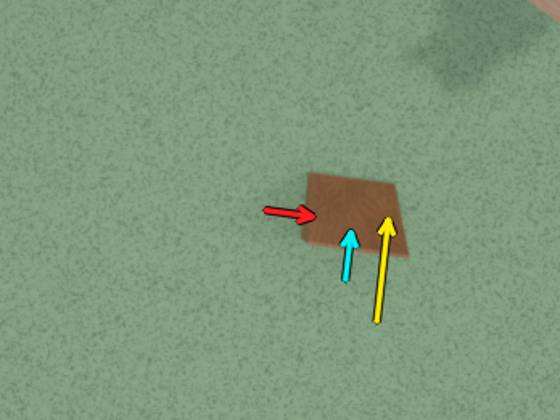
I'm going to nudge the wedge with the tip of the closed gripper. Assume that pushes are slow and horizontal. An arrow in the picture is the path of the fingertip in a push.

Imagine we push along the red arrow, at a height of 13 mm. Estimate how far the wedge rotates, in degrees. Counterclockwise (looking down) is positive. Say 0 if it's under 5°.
0

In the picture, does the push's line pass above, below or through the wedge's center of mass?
Through it

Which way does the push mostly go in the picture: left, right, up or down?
right

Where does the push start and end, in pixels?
From (266, 210) to (312, 216)
